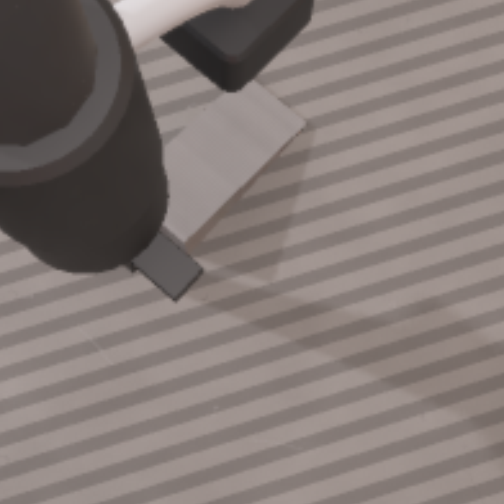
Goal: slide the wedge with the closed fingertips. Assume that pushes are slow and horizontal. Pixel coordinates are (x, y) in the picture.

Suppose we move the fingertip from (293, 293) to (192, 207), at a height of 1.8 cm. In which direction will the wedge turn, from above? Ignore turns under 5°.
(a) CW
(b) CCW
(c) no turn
a
